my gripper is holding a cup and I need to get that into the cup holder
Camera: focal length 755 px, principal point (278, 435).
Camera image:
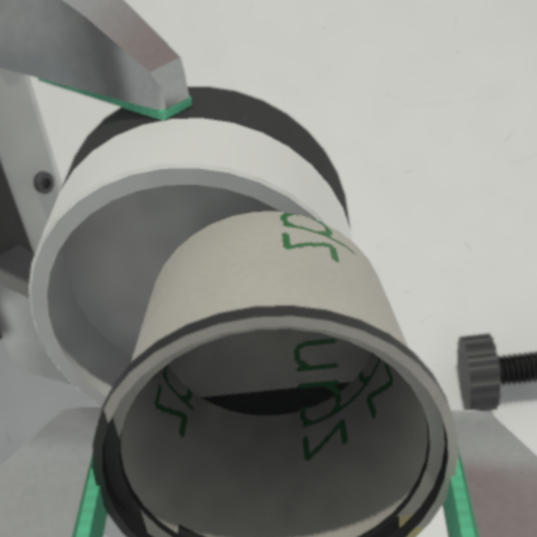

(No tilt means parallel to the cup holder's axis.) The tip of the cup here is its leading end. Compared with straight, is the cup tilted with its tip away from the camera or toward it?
It's tilted with its tip away from the camera.
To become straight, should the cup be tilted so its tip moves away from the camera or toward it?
It should be tilted so its tip moves toward the camera.
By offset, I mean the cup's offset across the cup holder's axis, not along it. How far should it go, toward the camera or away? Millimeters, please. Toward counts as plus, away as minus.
-2 mm
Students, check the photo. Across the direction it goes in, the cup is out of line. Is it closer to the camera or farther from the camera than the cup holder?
Closer
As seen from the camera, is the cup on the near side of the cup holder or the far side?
near
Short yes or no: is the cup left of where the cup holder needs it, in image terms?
No
